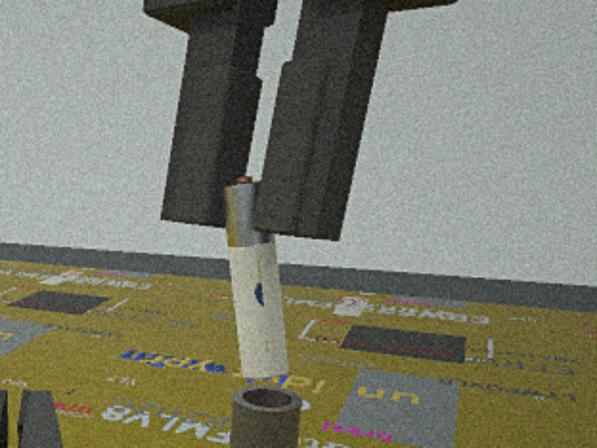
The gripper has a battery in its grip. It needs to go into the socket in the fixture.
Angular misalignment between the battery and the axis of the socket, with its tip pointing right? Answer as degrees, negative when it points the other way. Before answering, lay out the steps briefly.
Tip at (265, 373)
30 mm back along its center line: (251, 246)
If it were straight, that would be at (275, 246)
The difference has a component of 24.1 px left
At about 4.65 px/mm, that's 24.1 / 4.65 = 5.2 mm
Its upper end leans asin(5.2 / 30) = 10° that way, so its tip points right
=> 10
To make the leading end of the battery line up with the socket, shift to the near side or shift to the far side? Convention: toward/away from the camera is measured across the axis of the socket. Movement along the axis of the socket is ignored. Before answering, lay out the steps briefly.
Tip at (265, 373), socket at (266, 398)
Gap along the axis ≈ 7.9 mm
Pushed straight in, it lands at (263, 404)
Its miss has a component of 6.5 px to the near side
Scale that way ≈ 1.59 px/mm
Offset = 6.5 / 1.59 = 4.1 mm
=> Far side
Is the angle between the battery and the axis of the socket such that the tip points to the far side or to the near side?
Near side
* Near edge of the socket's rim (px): (266, 407)
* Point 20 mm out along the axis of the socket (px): (273, 319)
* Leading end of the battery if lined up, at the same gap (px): (269, 367)
